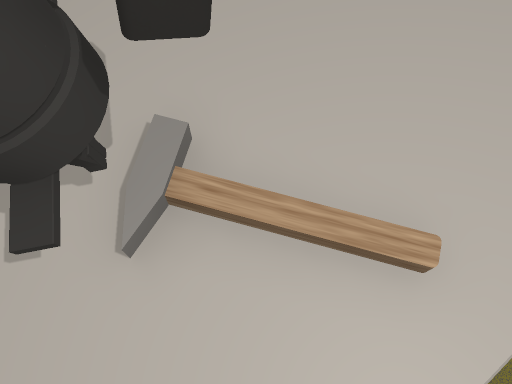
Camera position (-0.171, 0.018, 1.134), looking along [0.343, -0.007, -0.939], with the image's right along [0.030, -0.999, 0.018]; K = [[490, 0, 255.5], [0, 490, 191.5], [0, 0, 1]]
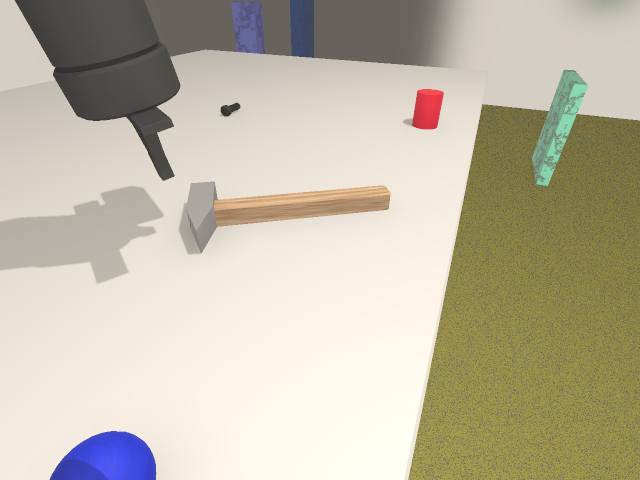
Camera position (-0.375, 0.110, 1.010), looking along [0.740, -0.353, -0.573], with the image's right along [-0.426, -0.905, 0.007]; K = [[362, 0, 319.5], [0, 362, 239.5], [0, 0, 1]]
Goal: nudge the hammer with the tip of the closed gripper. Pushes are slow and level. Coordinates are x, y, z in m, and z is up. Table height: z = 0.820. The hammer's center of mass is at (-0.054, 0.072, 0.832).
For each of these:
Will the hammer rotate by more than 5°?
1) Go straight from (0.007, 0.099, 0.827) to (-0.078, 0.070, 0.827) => No
